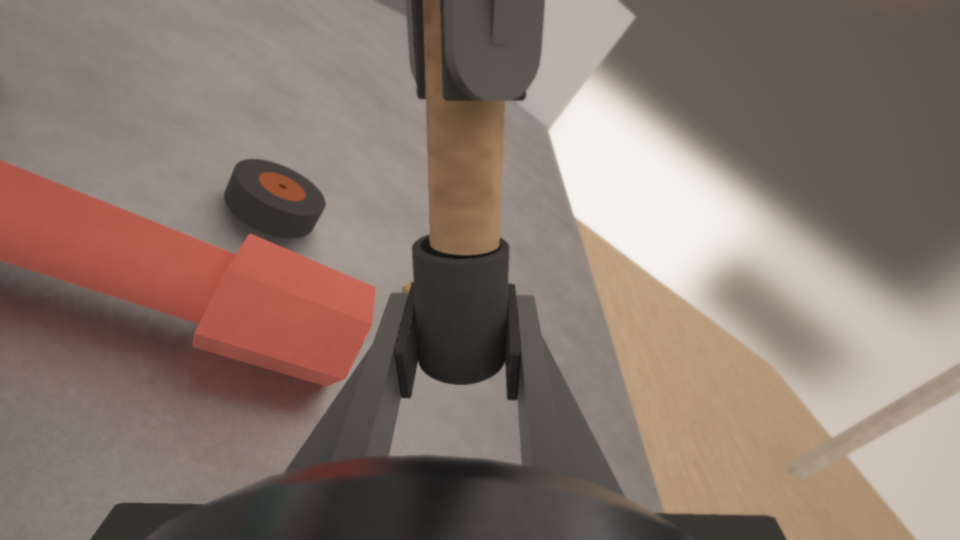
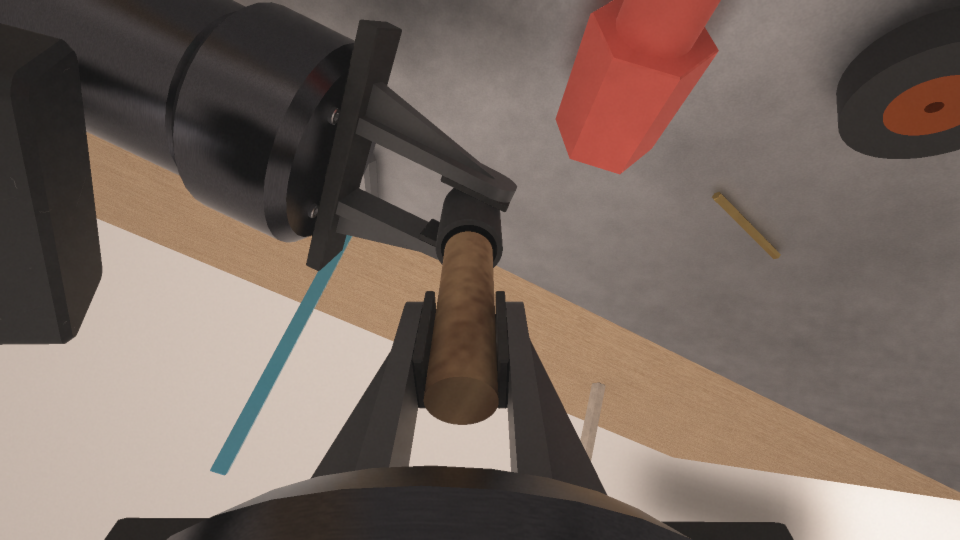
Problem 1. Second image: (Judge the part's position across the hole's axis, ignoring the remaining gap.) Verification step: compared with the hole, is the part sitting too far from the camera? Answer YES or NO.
YES

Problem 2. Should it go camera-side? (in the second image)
Yes.
